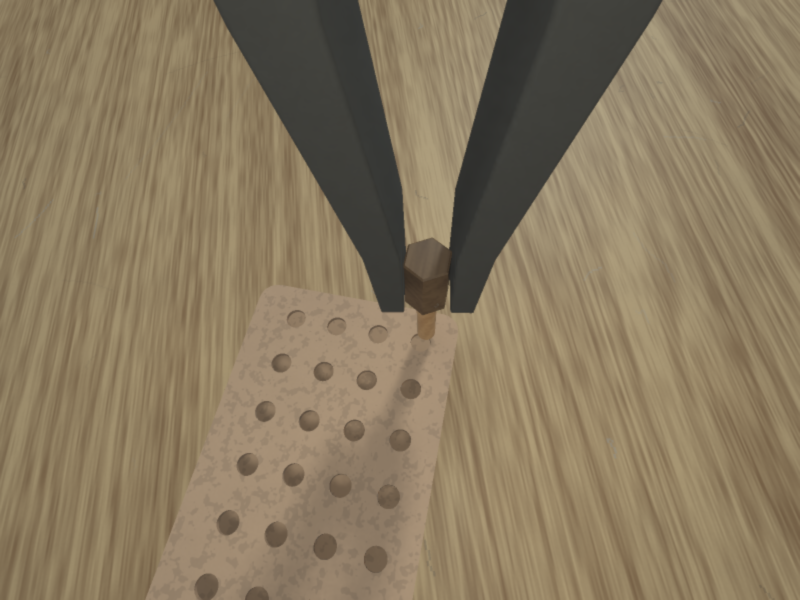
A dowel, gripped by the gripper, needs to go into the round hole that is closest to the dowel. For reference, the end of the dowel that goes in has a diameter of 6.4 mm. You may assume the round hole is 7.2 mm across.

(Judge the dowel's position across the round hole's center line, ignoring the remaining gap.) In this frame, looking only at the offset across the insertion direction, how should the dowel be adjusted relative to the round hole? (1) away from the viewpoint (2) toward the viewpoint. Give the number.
2
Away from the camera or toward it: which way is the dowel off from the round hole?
away
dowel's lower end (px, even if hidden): (426, 332)
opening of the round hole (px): (420, 342)
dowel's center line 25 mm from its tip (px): (426, 303)
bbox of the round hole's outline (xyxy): [410, 332, 430, 351]
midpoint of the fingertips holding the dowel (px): (427, 279)
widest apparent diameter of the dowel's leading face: 13 px
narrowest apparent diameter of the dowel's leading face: 12 px
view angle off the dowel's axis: 21.7°
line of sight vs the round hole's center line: 20.6°
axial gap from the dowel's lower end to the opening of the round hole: 1.7 mm
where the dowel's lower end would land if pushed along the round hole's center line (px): (425, 334)
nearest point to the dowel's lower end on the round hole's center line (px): (420, 340)
